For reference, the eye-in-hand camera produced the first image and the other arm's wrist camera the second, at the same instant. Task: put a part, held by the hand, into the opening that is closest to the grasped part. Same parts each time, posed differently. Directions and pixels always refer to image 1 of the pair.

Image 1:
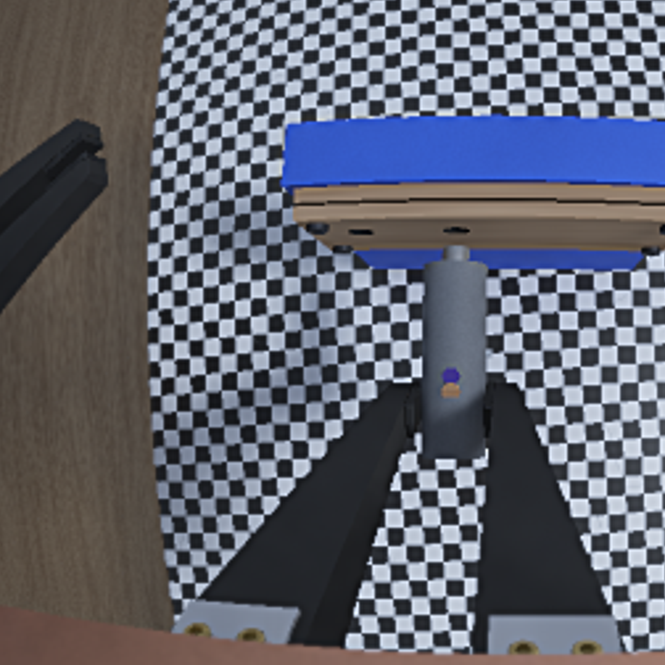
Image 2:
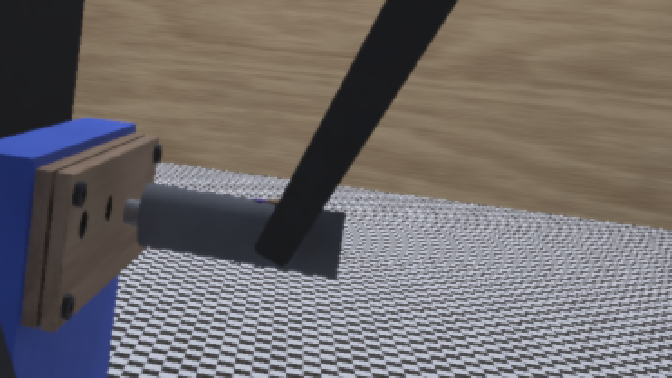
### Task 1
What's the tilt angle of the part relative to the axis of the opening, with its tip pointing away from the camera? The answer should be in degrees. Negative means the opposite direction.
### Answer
0

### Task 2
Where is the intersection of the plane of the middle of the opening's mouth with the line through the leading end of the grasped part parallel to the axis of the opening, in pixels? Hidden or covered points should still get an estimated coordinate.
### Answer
[456, 230]

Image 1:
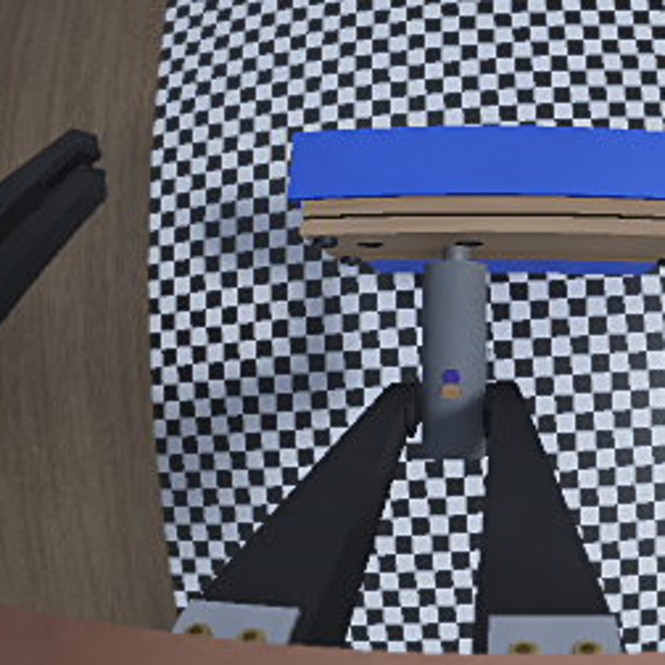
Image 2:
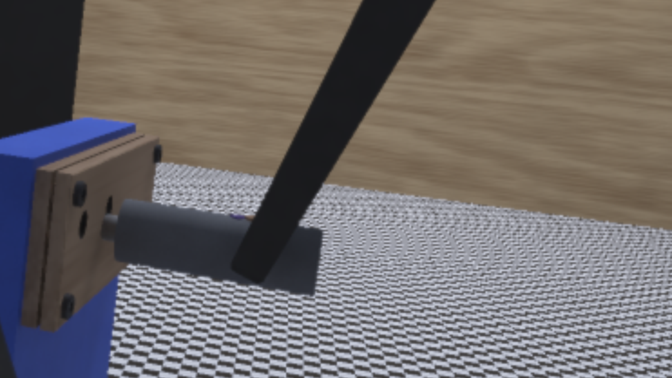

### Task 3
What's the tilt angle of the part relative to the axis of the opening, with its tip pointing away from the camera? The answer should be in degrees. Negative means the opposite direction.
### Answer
0

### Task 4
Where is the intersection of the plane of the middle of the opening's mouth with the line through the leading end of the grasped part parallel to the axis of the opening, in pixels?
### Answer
[455, 247]

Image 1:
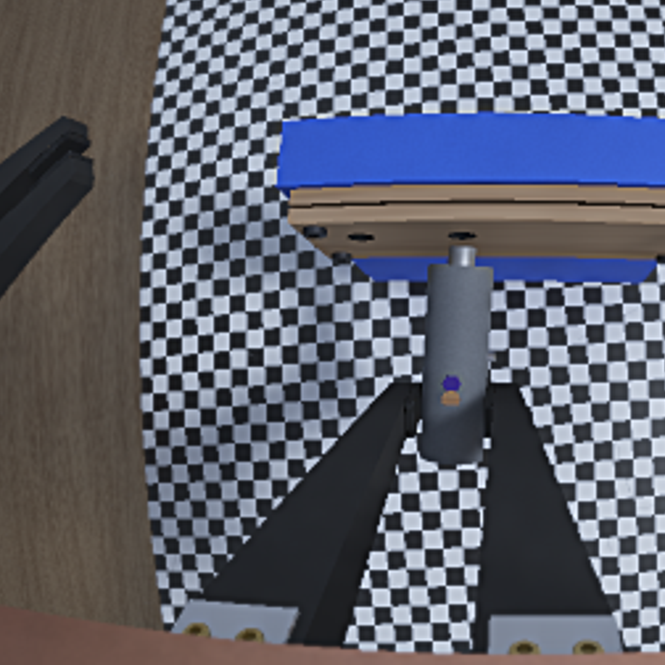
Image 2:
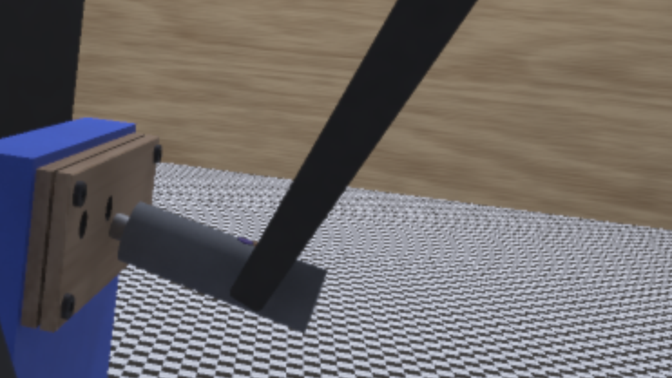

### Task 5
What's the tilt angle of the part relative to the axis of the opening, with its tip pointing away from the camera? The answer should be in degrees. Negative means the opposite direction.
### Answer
-11

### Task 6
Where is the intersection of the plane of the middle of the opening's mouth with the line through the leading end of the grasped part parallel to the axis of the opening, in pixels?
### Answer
[462, 240]

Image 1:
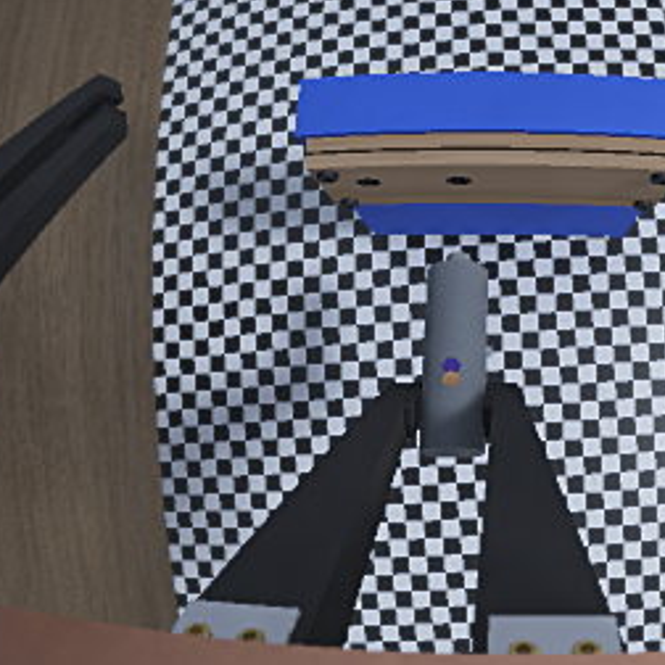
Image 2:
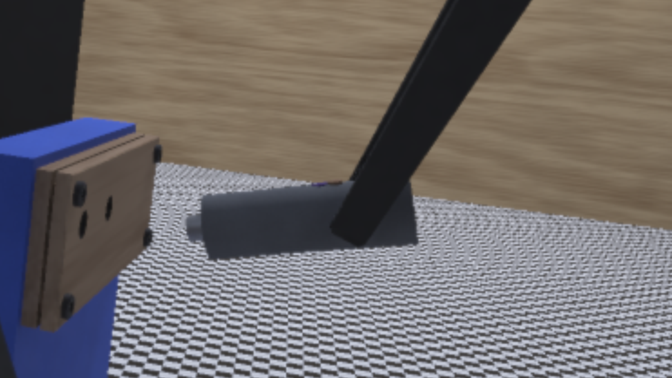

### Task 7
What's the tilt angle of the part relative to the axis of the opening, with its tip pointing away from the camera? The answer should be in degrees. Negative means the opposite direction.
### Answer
14

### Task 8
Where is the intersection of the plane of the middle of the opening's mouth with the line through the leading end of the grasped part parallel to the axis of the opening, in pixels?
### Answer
[460, 183]
